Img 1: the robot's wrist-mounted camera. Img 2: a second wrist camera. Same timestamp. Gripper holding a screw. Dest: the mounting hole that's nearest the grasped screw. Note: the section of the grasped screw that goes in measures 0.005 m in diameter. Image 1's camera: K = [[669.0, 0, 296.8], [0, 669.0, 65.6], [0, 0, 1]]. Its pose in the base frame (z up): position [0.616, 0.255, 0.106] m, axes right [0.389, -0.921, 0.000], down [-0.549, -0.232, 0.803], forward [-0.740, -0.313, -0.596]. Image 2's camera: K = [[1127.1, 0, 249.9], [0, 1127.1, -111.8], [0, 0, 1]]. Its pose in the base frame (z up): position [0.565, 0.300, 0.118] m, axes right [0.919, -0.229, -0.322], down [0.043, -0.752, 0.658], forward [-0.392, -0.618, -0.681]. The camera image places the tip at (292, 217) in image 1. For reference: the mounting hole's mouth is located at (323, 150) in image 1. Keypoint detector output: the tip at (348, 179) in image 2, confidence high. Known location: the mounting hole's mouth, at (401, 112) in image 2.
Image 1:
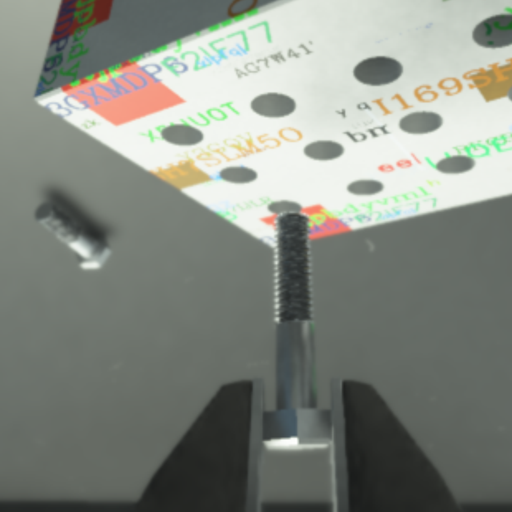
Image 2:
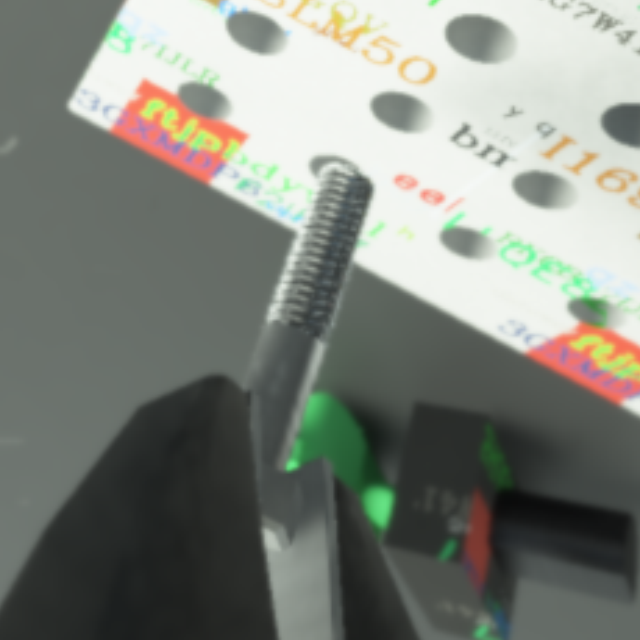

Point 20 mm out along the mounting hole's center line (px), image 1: (327, 287)
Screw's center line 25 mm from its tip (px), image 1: (297, 424)
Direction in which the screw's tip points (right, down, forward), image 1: [-0.03, -0.84, 0.55]
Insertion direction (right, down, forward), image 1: [0.00, -0.80, 0.60]
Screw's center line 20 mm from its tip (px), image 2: (266, 418)
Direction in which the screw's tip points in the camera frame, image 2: [0.35, -0.69, 0.63]
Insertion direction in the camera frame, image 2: [0.32, -0.66, 0.68]
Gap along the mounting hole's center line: 11 mm
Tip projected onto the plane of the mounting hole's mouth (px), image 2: (380, 79)
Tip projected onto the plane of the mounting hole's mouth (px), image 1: (292, 149)
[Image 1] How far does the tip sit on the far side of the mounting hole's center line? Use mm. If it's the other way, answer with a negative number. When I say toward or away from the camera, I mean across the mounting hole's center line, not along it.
-1
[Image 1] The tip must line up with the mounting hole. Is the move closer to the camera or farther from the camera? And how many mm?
Farther, 1 mm
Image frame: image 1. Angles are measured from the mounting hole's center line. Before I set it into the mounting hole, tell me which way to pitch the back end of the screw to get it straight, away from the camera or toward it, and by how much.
Toward the camera by 3.2°
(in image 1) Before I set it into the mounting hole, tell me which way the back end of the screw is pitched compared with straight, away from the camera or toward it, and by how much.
Away from the camera by 3.2°
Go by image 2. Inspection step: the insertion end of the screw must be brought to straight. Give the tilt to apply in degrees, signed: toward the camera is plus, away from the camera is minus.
-3.3°
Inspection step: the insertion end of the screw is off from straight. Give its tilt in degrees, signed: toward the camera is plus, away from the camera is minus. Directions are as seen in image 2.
3.3°
